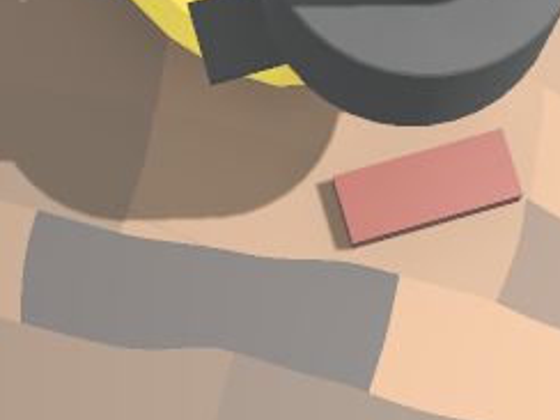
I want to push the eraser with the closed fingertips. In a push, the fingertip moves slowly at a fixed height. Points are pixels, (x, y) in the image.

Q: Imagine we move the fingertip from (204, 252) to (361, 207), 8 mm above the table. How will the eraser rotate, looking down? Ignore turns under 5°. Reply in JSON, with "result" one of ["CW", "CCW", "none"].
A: {"result": "none"}
